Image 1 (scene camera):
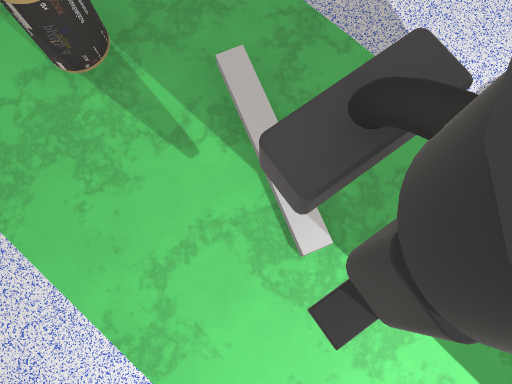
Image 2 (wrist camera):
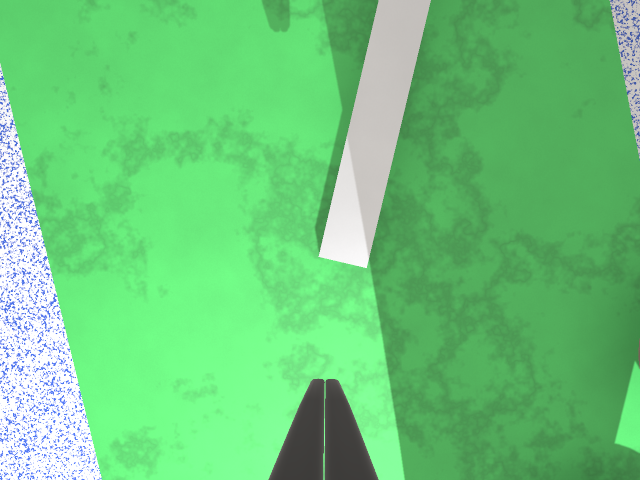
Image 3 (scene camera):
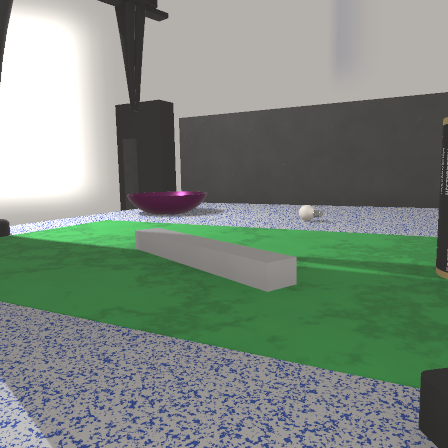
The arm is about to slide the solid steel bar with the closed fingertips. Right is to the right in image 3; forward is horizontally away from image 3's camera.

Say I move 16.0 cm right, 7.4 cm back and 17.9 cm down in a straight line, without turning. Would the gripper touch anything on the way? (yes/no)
yes
